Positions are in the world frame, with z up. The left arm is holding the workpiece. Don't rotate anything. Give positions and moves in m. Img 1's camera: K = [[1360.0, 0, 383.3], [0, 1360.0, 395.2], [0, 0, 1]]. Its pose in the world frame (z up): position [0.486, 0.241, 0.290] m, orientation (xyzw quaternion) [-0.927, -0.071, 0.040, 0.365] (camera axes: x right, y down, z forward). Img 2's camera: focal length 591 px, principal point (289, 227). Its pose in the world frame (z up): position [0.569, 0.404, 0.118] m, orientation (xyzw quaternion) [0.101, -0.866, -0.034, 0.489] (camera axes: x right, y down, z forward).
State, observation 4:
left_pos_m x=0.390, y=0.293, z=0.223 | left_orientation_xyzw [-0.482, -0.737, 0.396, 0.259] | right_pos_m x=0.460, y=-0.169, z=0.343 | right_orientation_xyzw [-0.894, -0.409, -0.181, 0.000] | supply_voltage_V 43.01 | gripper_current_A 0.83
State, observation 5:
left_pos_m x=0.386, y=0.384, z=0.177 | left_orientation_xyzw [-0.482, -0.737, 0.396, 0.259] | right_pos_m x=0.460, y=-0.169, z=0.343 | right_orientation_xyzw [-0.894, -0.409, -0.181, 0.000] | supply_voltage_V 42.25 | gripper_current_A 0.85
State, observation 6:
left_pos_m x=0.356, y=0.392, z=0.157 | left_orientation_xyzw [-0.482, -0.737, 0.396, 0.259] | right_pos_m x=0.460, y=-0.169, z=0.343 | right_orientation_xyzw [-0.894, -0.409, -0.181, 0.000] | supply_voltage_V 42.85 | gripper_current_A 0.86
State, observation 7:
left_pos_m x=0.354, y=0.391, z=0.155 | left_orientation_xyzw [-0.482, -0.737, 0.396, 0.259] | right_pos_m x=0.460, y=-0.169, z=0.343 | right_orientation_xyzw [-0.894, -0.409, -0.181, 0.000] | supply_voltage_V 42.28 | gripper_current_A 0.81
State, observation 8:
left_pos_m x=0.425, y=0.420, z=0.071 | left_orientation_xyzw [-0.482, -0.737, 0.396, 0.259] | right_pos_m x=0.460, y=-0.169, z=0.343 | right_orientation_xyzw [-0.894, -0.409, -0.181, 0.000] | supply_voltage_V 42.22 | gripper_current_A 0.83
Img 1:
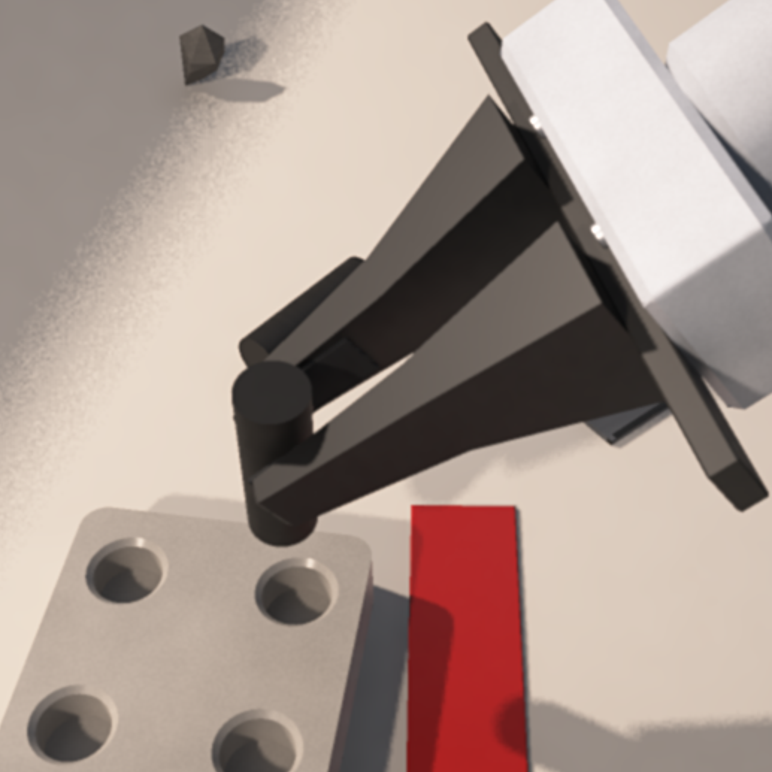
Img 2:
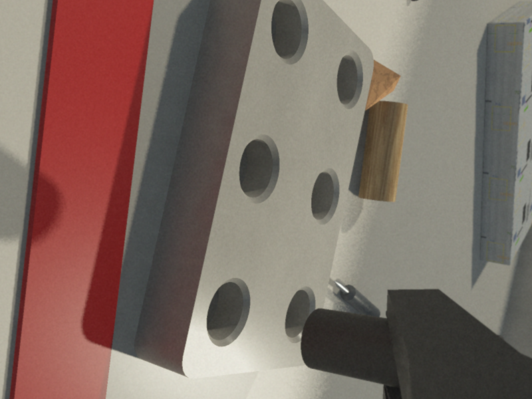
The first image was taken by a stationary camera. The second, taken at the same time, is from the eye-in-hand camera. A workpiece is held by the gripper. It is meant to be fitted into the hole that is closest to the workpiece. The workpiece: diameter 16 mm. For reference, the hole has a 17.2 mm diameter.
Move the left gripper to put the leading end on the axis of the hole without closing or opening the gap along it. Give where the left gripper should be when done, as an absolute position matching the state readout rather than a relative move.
x=0.426, y=0.420, z=0.071
